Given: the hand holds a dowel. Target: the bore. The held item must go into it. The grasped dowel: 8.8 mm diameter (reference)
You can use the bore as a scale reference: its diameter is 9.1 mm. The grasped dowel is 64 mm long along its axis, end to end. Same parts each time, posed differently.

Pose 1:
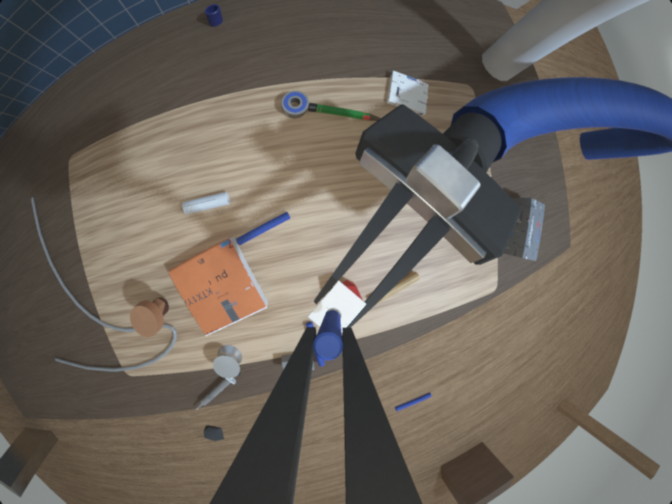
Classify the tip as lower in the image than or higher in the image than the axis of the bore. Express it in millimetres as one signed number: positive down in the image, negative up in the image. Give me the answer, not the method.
0
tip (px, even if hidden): (332, 317)

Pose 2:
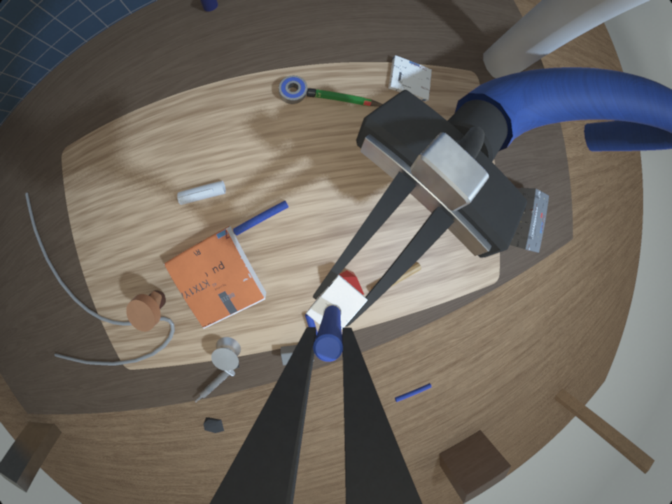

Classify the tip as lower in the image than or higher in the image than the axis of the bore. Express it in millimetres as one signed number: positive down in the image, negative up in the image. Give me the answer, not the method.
0
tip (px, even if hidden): (332, 313)

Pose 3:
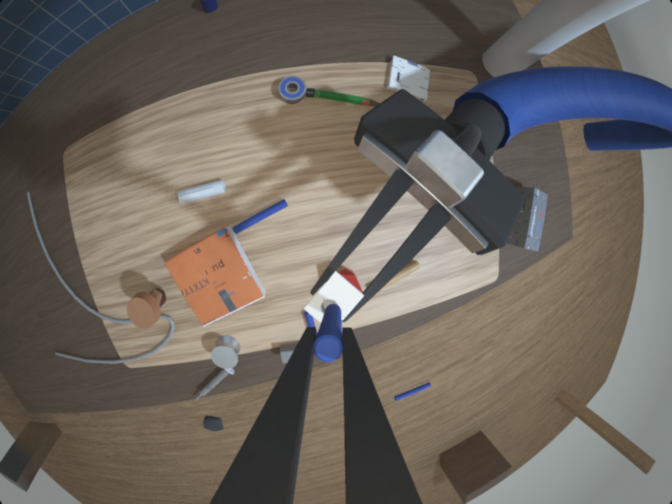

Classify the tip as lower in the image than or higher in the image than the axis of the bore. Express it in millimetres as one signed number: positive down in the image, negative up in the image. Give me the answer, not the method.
2
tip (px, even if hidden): (333, 311)

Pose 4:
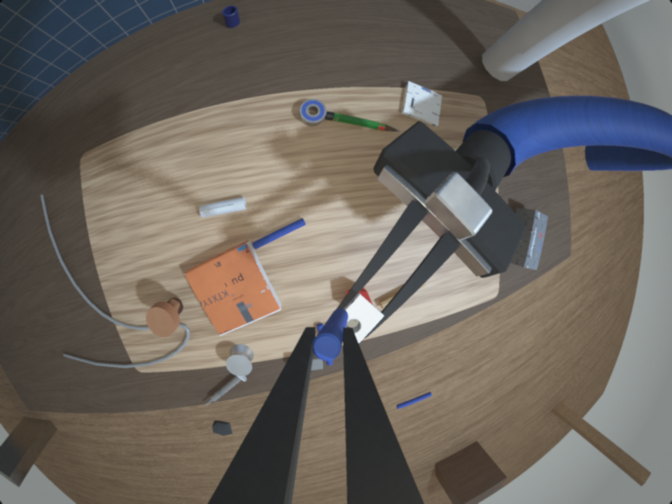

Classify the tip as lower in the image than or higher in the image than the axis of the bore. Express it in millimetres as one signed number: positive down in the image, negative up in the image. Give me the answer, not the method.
-10
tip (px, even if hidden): (340, 315)

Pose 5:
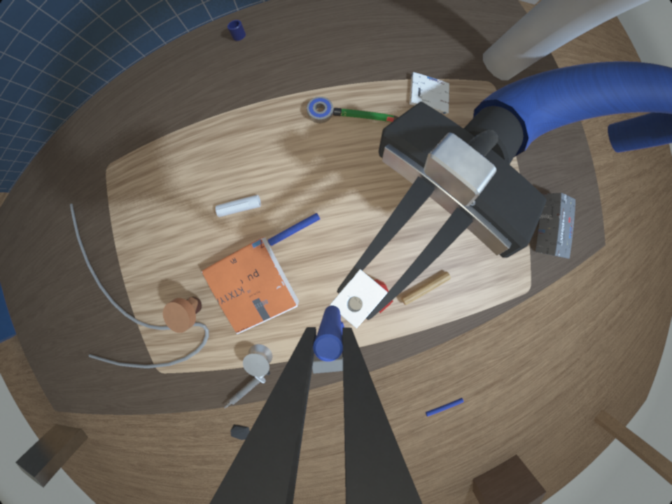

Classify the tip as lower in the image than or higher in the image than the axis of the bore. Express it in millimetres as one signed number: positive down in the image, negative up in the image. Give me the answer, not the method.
4
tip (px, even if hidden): (332, 313)

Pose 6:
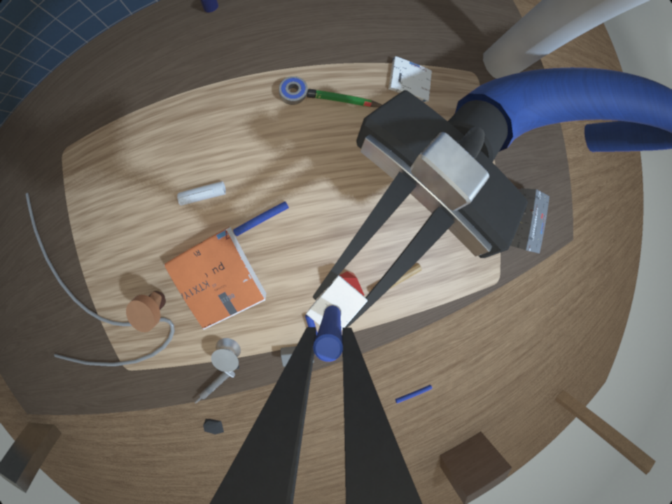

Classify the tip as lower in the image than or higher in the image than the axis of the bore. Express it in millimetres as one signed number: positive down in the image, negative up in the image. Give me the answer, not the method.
0
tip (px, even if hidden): (332, 313)
